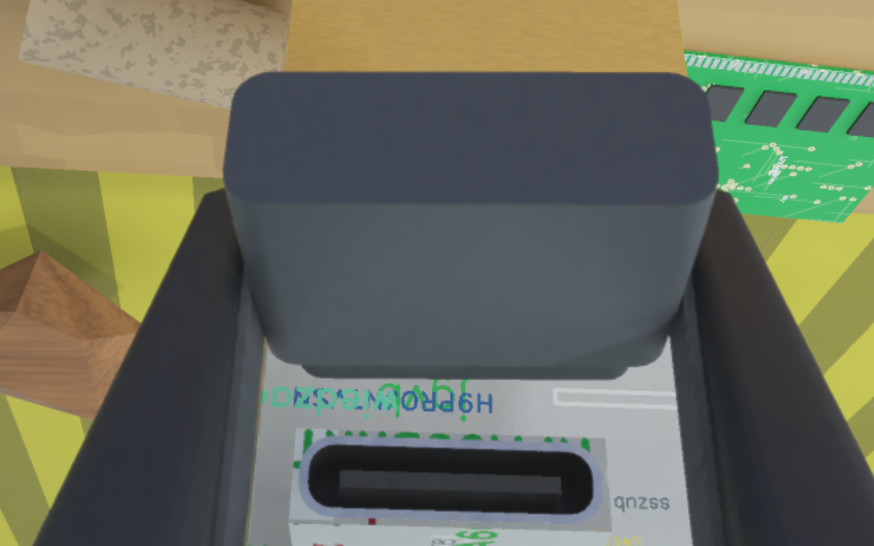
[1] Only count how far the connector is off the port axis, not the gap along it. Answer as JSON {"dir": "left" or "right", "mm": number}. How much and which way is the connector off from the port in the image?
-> {"dir": "left", "mm": 1}

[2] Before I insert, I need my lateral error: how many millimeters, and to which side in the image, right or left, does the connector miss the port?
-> 1 mm, left

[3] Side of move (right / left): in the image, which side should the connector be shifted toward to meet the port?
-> Right

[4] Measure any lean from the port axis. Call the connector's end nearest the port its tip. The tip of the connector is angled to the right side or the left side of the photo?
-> It is angled to the right side.

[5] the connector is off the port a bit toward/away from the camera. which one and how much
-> away, 2 mm
